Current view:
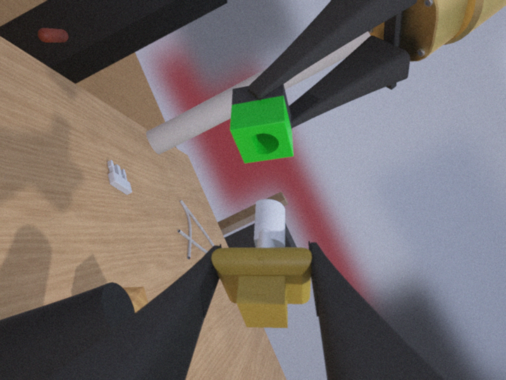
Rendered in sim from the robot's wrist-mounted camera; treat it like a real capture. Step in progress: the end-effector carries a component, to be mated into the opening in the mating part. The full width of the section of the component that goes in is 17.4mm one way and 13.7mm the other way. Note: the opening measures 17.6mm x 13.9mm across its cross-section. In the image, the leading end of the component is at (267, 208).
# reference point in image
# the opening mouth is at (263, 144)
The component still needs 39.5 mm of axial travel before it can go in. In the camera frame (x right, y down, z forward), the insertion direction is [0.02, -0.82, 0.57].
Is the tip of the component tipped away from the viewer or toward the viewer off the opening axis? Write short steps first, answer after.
Tip at (267, 208)
50 mm back along its center line: (264, 309)
If it were straight, that would be at (268, 311)
The difference has a component of 1.5 px toward the viewer
At about 0.67 px/mm, that's 1.5 / 0.67 = 2.2 mm
Its tail end leans asin(2.2 / 50) = 3° that way, so its tip points away from the viewer
Final answer: Away
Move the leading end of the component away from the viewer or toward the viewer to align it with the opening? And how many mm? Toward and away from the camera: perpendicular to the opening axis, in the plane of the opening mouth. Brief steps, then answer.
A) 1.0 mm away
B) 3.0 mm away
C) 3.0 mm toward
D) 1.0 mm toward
Tip at (267, 208), opening at (263, 144)
Gap along the axis ≈ 39.5 mm
Pushed straight in, it lands at (266, 147)
Its miss has a component of 3.5 px away from the viewer
Scale that way ≈ 1.17 px/mm
Offset = 3.5 / 1.17 = 3.0 mm
Final answer: C
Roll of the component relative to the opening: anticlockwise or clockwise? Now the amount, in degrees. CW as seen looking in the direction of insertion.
Clockwise, 8°
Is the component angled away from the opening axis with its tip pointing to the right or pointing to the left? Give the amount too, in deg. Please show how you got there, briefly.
Tip at (267, 208)
50 mm back along its center line: (264, 309)
If it were straight, that would be at (268, 311)
The difference has a component of 4.1 px to the left
At about 2.39 px/mm, that's 4.1 / 2.39 = 1.7 mm
Its tail end leans asin(1.7 / 50) = 2° that way, so its tip points to the right
Final answer: Right, 2°
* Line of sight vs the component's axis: 57°
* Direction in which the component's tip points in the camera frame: [0.05, -0.80, 0.60]
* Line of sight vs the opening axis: 49°
